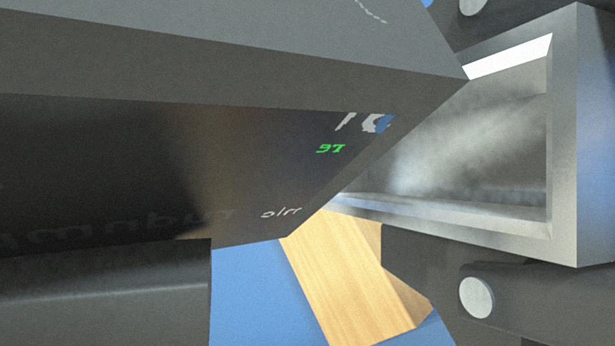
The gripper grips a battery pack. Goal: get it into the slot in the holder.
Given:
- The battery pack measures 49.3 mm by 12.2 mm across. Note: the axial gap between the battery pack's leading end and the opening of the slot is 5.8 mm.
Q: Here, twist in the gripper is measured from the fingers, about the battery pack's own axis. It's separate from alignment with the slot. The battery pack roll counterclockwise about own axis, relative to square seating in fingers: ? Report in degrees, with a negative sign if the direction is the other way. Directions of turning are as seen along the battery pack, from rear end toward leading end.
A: 28
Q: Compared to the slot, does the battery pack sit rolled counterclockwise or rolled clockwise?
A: counterclockwise
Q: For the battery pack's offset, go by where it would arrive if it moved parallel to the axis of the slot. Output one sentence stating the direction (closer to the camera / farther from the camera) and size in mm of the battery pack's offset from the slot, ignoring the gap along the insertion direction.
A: The battery pack is 3 mm farther from the camera.
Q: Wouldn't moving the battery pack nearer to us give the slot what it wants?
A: Yes
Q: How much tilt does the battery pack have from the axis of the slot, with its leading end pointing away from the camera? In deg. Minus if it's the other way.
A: 8
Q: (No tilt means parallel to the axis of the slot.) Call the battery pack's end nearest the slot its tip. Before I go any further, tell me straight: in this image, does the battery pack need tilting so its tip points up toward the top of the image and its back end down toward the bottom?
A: No
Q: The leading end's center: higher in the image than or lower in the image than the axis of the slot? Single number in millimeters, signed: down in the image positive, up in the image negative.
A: 0
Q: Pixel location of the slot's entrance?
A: (373, 154)
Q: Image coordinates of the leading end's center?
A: (335, 154)
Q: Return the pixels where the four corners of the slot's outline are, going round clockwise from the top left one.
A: (311, 128), (536, 53), (536, 223), (311, 193)
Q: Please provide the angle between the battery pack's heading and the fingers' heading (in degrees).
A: 16°
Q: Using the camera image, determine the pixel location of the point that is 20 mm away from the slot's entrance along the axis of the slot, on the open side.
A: (256, 151)
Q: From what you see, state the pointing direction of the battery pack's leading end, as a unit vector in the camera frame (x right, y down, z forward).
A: [0.86, -0.05, 0.51]
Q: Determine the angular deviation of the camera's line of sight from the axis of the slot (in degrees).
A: 56°
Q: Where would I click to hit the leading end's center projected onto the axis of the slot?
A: (342, 153)
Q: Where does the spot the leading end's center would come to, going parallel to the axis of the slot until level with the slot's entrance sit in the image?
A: (365, 155)
